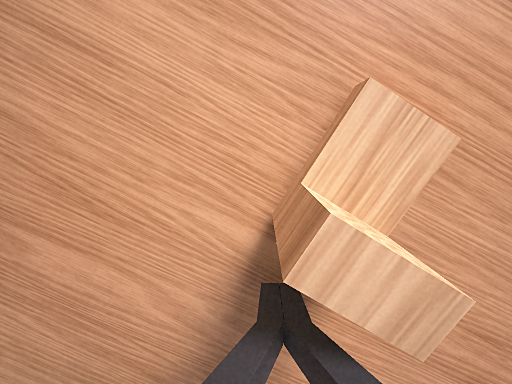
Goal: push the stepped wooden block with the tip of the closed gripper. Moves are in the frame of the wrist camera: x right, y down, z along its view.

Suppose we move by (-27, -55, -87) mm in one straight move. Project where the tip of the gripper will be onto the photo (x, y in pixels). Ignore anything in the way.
(159, 168)

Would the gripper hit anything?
Yes

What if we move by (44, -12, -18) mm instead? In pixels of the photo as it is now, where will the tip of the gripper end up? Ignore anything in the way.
(383, 281)
